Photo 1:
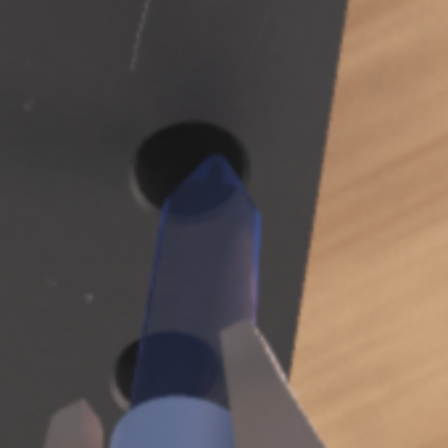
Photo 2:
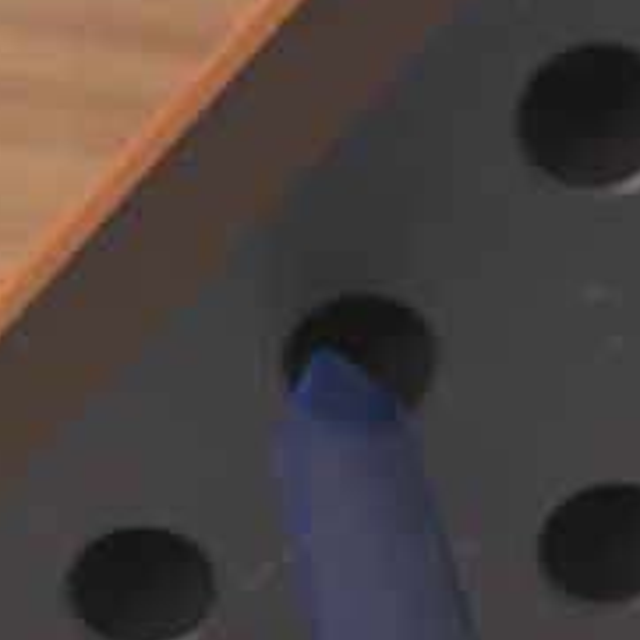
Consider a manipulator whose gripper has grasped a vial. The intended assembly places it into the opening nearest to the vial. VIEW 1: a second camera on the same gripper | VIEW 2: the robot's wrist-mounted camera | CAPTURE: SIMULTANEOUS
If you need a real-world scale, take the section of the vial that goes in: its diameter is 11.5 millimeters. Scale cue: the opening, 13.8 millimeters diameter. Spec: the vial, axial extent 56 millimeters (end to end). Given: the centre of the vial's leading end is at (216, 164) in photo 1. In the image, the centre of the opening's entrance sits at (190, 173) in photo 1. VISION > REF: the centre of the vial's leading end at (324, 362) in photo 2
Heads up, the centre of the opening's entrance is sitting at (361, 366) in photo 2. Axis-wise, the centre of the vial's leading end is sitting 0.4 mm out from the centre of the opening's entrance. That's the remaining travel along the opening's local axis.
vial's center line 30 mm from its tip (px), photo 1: (196, 352)
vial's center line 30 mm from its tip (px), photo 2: (388, 614)
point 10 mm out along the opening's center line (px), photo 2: (364, 433)
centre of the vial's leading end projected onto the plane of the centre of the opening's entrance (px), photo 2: (324, 360)
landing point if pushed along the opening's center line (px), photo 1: (216, 162)
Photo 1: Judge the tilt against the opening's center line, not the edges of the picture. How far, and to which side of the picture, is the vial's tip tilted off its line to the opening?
10.2° to the right
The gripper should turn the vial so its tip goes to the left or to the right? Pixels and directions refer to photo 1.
So the tip goes to the left.
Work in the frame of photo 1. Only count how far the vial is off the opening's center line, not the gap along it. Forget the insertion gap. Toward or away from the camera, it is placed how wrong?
Too much toward the camera
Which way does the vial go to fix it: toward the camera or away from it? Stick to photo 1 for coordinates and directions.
Away from the camera, 1 mm.
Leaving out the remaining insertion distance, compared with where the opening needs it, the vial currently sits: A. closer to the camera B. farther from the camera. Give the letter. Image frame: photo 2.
A
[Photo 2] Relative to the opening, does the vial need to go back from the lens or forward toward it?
Back from the lens, 1 mm.
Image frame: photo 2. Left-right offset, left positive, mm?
3 mm
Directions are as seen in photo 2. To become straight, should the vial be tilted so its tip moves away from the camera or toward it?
It should be tilted so its tip moves away from the camera.
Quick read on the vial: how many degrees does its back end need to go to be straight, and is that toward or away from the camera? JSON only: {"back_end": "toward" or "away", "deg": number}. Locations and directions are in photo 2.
{"back_end": "toward", "deg": 4.7}
